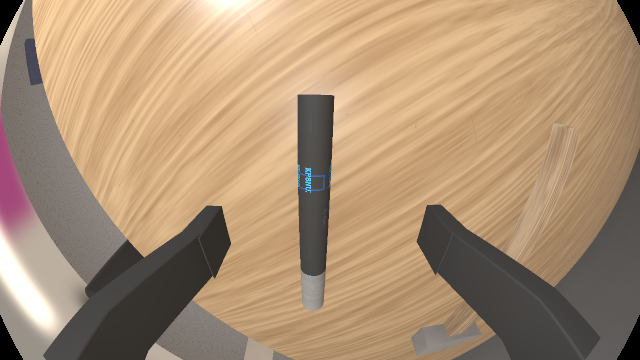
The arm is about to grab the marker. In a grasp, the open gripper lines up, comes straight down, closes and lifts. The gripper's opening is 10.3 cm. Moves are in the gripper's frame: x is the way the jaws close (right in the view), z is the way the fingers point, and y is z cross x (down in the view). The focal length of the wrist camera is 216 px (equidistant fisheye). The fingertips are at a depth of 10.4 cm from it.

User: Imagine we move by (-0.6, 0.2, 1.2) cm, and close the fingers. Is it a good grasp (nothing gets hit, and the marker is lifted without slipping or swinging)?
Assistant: Yes.

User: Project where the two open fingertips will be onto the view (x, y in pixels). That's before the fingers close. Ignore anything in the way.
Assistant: (225, 217) and (404, 216)
